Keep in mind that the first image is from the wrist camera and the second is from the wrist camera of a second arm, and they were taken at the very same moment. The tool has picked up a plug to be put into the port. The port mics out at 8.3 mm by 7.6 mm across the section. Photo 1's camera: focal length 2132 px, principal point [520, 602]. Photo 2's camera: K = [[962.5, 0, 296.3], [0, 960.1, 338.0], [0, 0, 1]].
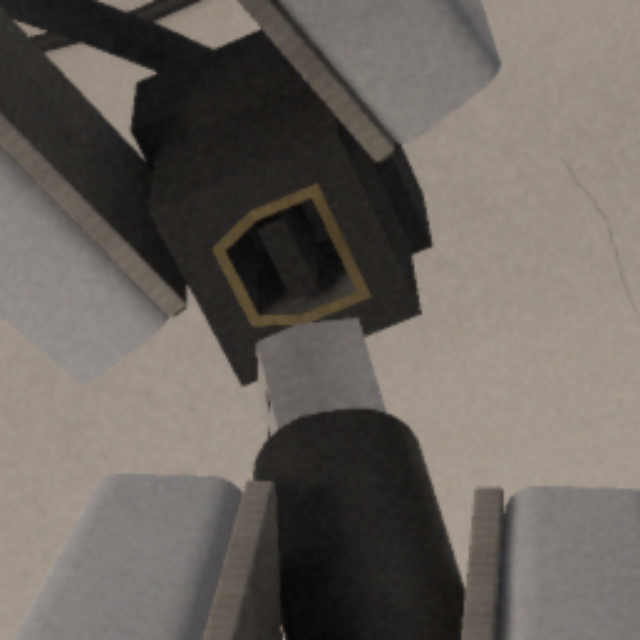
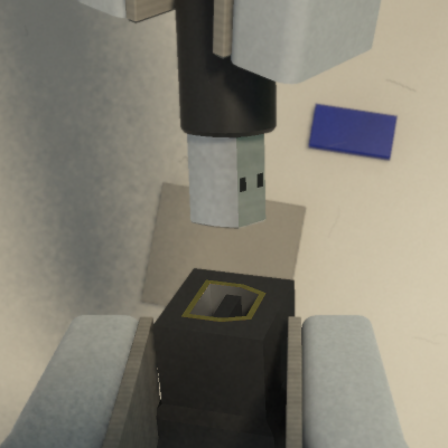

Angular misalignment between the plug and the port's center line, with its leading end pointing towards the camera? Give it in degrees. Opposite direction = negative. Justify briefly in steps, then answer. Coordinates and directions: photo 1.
If it were straight, the plug would be seen about 27° from end-on
It's seen about 38° from end-on
Its tail end leans 38 - 27 = 11° further from the camera, so its leading end points nearer to the camera
Final answer: 11

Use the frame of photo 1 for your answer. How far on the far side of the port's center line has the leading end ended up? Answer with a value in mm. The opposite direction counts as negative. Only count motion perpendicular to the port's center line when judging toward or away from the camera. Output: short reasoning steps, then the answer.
Photo 1: leading end at [308, 366], port at [288, 264]
Photo 2: leading end at [231, 221], port at [226, 301]
Let g be the gap along the axis, d the offset away from photo 1's camera, and s the offset to the right in photo 1
s ≈ 1.1 mm
In photo 1 it looks 7.3 mm out along the axis: 0.41 g + 0.91 d - 0.01 s = 7.3
In photo 2 it looks 10.7 mm out along the axis: 0.86 g + 0.38 d + 0.35 s = 10.7
Solving: g = 10.5 mm, d = 3.3 mm
Final answer: 3.3

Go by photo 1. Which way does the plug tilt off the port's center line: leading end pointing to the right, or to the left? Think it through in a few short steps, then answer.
Leading end at [308, 366]
20 mm back along its center line: [357, 550]
If it were straight, that would be at [315, 506]
The difference has a component of 39.8 px to the right
At about 15.44 px/mm, that's 39.8 / 15.44 = 2.6 mm
Its tail end leans asin(2.6 / 20) = 7° that way, so its leading end points to the left
Final answer: Left

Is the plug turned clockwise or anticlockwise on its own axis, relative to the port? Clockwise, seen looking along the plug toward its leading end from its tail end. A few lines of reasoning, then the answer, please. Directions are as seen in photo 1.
Across its leading end, its midline runs from [257, 371] to [358, 360]
Matched to the port, that would run from [262, 386] to [354, 345]
So it's rolled about 22° clockwise
Final answer: Clockwise

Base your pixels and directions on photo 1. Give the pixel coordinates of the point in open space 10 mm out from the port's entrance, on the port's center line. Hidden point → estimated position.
[290, 321]

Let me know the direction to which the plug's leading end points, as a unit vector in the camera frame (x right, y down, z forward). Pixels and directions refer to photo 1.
[-0.23, -0.68, 0.69]

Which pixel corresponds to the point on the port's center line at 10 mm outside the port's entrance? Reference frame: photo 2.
[221, 236]

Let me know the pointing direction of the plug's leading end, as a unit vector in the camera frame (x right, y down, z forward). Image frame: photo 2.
[0.00, 0.94, 0.35]

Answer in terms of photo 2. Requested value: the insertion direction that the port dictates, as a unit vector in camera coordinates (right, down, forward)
[0.02, 0.83, 0.55]

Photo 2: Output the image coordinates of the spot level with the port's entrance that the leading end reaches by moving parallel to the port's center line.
[235, 289]

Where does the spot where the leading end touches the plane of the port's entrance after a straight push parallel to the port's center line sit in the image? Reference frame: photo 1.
[304, 303]

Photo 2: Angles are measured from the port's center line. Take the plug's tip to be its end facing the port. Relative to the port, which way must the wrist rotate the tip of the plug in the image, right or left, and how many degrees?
Right, 2 degrees
